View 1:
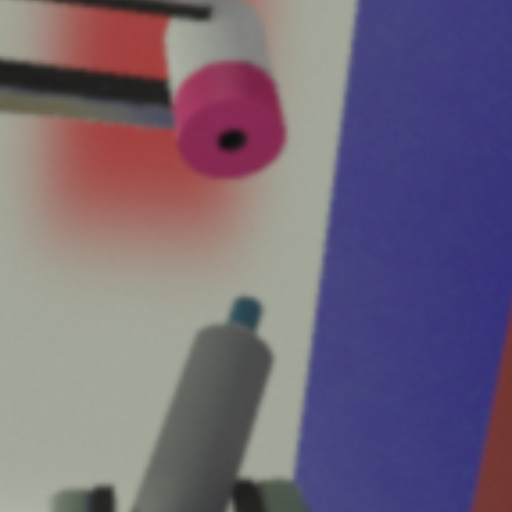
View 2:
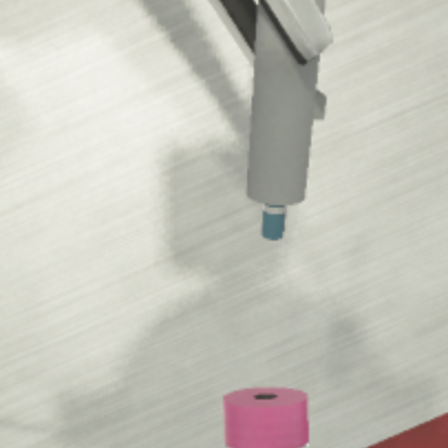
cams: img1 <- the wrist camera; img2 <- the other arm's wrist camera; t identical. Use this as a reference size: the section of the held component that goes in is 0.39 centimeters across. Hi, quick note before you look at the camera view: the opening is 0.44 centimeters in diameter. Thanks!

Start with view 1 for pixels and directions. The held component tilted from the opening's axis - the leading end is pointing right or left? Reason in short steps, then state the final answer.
Leading end at [248, 305]
20 mm back along its center line: [203, 438]
If it were straight, that would be at [270, 444]
The difference has a component of 65.2 px left
At about 8.96 px/mm, that's 65.2 / 8.96 = 7.3 mm
Its back end leans asin(7.3 / 20) = 21° that way, so its leading end points right
=> Right
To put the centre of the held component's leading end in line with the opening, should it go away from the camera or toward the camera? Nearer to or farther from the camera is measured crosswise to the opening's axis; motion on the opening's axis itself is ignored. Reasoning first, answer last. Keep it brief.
View 1: leading end at [248, 305], opening at [232, 140]
View 2: leading end at [272, 236], opening at [265, 396]
Let g be the gap along the axis, d the offset away from view 1's camera, and s the offset to the right in view 1
s ≈ -1.4 mm
In view 1 it looks 20.4 mm out along the axis: 0.68 g + 0.73 d = 20.4
In view 2 it looks 27.3 mm out along the axis: 0.97 g + 0.09 d + 0.22 s = 27.3
Solving: g = 28.3 mm, d = 1.6 mm
=> Toward
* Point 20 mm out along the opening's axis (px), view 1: [250, 246]
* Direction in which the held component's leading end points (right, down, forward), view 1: [0.33, -0.70, 0.63]
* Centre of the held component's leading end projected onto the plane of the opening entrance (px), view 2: [276, 397]
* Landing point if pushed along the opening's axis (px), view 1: [223, 150]
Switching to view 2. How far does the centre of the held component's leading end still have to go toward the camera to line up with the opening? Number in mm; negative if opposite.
-0.7
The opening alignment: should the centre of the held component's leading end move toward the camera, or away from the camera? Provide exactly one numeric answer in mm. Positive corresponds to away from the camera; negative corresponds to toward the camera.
0.7
